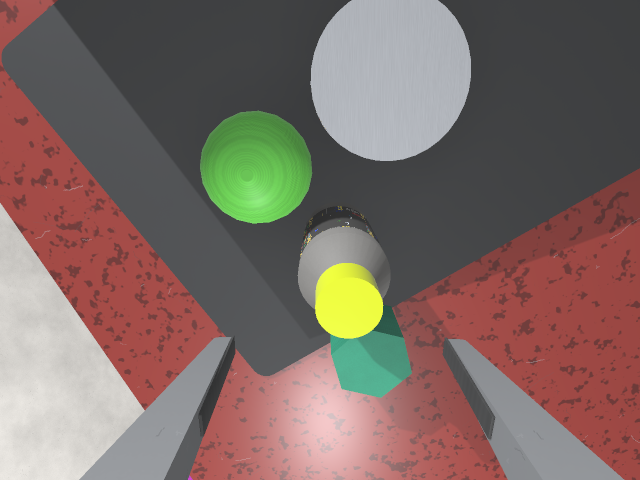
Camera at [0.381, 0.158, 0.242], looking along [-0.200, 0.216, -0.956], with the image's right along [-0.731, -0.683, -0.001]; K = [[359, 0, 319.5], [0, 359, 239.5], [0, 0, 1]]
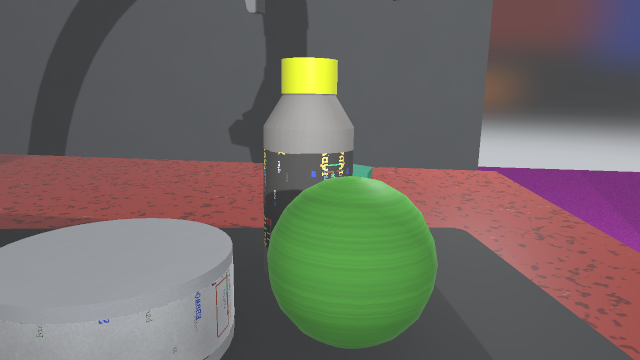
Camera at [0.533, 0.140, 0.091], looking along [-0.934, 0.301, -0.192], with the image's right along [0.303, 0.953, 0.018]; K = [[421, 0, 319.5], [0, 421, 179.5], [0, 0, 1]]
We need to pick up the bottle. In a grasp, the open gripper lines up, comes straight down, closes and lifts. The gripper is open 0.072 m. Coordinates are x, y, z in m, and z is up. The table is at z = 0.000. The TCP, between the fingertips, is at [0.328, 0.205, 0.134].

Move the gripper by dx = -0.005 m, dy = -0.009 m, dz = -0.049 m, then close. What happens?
It's held firmly, and lifts cleanly.

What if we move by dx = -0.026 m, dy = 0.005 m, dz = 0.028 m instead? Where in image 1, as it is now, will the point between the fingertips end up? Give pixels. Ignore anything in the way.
[394, 466]

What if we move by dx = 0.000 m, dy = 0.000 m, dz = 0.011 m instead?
[341, 364]

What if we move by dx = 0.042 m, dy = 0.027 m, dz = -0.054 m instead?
[232, 264]
